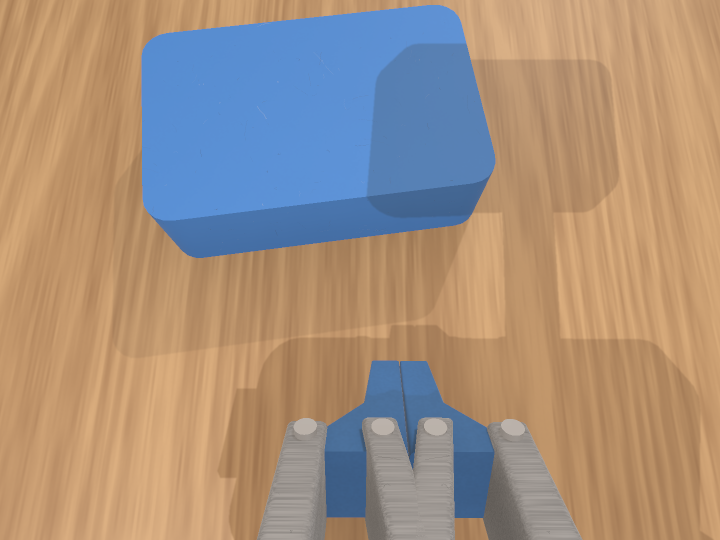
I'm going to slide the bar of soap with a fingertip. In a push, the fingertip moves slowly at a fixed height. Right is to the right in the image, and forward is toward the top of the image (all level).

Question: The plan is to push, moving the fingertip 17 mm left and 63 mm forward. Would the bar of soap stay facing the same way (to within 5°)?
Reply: Yes.
